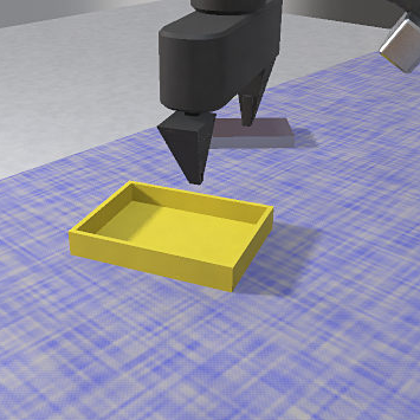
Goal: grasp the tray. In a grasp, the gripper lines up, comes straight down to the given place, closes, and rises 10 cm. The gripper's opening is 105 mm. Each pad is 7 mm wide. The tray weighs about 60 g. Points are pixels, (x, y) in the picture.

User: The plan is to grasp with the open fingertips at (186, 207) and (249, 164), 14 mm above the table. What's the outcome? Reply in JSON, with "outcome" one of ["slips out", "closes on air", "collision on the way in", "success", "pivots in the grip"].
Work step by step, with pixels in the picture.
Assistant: Way in: clear.
The fingers overlap it by 6 mm from their tips.
Width at the pads: 4 mm
Once gripped, the pads press on it about 5° from head-on.
Weight: about 60 g
Center of mass: (174, 234), 46 mm horizontally from the middle of where it's gripped
The pads can hold that.
Answer: {"outcome": "success"}
